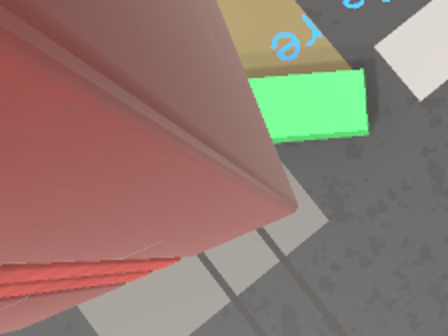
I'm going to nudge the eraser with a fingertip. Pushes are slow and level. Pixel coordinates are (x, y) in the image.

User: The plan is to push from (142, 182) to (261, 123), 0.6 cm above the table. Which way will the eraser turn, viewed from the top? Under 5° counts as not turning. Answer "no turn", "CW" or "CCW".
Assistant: no turn
